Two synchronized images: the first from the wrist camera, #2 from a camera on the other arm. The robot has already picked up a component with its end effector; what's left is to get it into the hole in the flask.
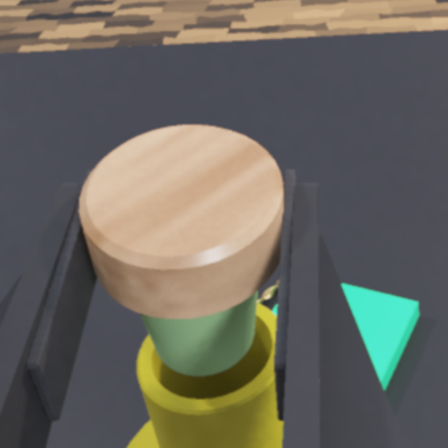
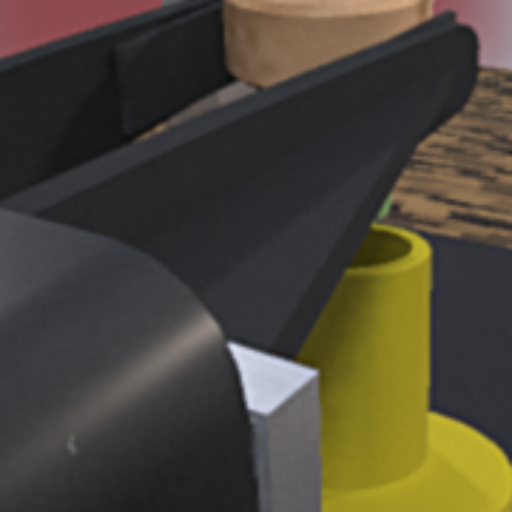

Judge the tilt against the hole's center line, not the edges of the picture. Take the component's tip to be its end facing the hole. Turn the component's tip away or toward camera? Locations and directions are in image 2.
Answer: toward
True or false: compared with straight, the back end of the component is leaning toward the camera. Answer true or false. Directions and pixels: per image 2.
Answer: true
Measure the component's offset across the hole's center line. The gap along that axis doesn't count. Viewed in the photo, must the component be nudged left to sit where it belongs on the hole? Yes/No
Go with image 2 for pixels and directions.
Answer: No
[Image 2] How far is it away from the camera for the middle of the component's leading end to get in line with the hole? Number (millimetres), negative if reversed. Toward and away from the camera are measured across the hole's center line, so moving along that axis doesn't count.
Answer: 1.9
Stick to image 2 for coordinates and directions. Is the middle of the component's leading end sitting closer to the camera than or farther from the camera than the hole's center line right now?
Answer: Closer
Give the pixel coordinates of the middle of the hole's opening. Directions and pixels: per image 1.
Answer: (212, 349)
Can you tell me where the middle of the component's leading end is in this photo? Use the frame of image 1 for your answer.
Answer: (204, 332)
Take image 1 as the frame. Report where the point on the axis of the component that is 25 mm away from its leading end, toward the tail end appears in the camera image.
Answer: (184, 207)
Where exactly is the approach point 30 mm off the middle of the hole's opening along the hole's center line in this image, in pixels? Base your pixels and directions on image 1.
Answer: (174, 185)
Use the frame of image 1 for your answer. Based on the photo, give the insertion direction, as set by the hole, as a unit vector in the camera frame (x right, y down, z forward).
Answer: [0.09, 0.84, 0.53]
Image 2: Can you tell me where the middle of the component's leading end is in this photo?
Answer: (332, 205)
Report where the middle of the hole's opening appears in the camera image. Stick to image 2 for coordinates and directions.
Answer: (342, 246)
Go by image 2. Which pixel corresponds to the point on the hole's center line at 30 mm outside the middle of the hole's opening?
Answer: (337, 8)
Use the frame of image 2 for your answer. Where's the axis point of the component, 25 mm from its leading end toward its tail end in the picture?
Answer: (328, 10)
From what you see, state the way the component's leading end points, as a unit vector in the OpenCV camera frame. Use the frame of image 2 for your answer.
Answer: [0.04, 0.77, 0.64]
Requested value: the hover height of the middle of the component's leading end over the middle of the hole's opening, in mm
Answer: 5.9 mm
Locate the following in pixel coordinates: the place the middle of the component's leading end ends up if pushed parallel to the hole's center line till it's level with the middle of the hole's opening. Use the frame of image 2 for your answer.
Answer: (333, 251)
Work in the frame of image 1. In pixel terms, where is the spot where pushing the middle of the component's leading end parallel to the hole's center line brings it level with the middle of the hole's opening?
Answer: (211, 361)
